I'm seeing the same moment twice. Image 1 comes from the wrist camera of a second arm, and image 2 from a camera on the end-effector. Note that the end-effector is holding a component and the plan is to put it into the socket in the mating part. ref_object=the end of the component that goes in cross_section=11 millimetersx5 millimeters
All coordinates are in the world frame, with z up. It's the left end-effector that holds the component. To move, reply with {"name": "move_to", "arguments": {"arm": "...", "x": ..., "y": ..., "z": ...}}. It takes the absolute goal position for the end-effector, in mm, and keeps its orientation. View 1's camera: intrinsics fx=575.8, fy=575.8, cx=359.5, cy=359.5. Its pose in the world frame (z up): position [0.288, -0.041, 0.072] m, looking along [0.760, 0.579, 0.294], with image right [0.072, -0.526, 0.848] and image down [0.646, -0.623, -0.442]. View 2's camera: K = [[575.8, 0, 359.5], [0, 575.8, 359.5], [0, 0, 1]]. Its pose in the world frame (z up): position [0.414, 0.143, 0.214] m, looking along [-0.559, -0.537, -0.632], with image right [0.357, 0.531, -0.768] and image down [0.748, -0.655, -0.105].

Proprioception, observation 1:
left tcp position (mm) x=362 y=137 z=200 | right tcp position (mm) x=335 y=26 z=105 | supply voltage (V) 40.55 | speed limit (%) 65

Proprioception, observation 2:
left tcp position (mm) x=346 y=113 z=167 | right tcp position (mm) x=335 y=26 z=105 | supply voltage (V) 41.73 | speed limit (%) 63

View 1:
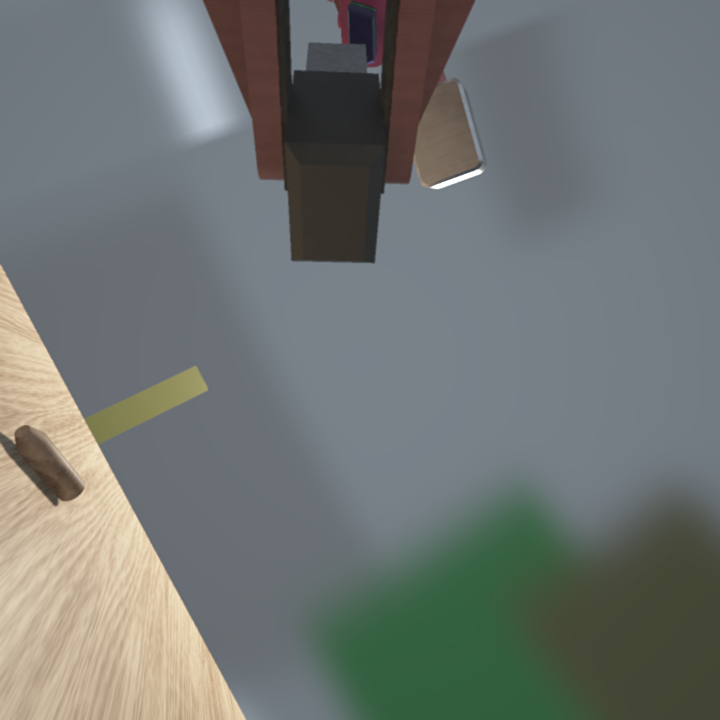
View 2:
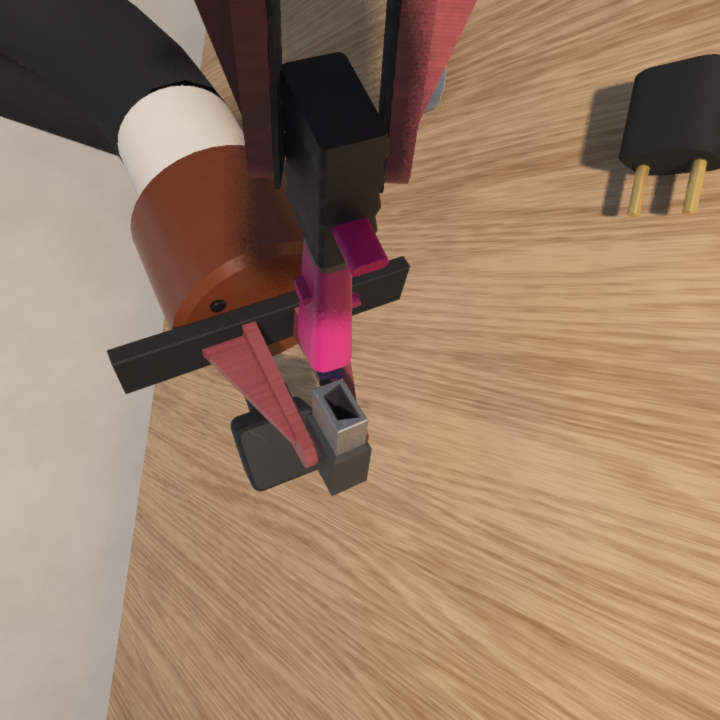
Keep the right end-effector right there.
{"name": "move_to", "arguments": {"arm": "right", "x": 335, "y": 26, "z": 105}}
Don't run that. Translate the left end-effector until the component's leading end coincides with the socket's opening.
{"name": "move_to", "arguments": {"arm": "left", "x": 347, "y": 99, "z": 153}}
